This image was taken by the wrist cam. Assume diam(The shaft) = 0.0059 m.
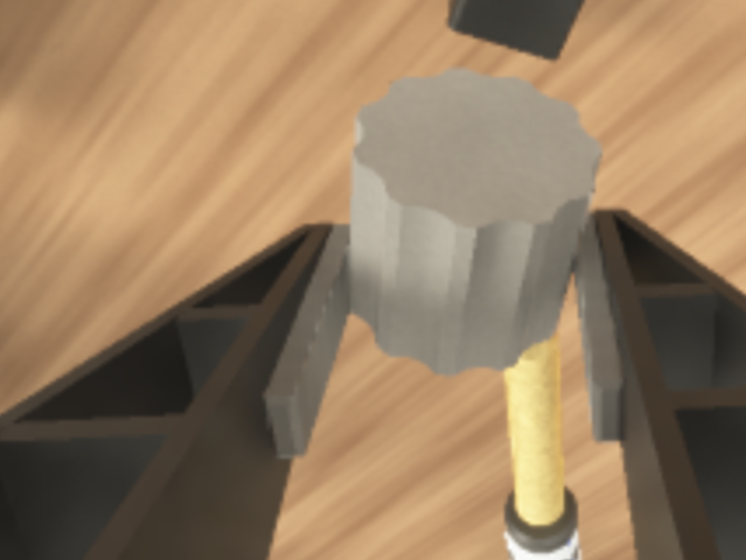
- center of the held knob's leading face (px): [457, 286]
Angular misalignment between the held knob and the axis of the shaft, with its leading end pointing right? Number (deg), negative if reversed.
-11
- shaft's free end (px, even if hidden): [529, 328]
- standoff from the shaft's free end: 8.7 mm
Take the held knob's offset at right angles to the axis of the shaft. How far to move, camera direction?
1.5 mm away from the camera.
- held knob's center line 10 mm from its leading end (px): [469, 207]
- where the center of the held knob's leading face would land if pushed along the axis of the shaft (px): [465, 347]
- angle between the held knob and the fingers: 74 degrees
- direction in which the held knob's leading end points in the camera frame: [-0.15, 0.76, 0.63]
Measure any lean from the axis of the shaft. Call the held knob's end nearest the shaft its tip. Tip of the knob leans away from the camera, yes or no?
Yes
